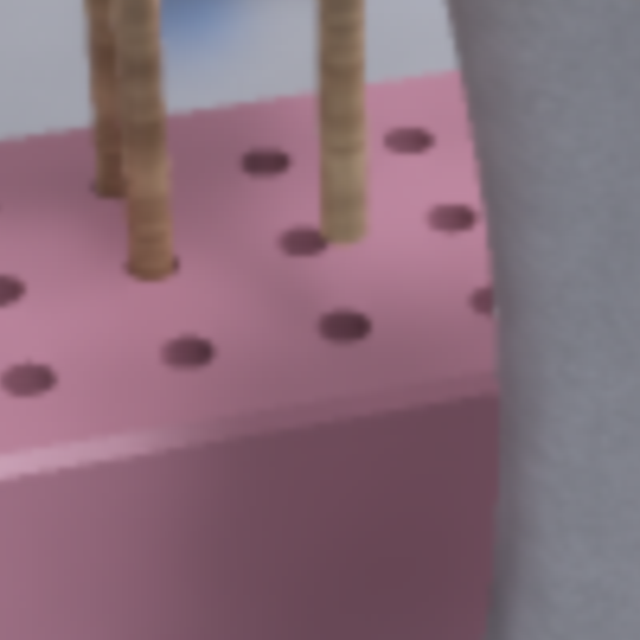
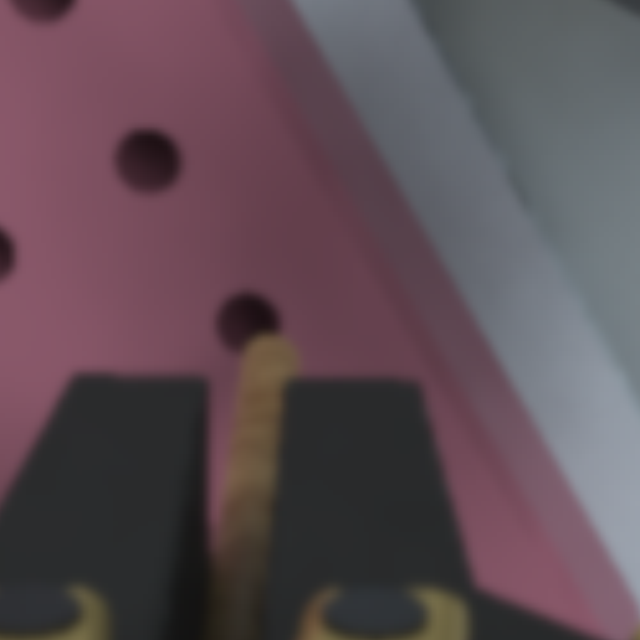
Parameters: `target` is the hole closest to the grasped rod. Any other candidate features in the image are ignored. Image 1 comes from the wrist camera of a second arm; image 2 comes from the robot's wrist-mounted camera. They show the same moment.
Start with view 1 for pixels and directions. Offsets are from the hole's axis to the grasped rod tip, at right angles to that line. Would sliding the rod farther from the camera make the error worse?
No
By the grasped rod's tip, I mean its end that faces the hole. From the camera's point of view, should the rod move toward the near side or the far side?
Toward the far side.
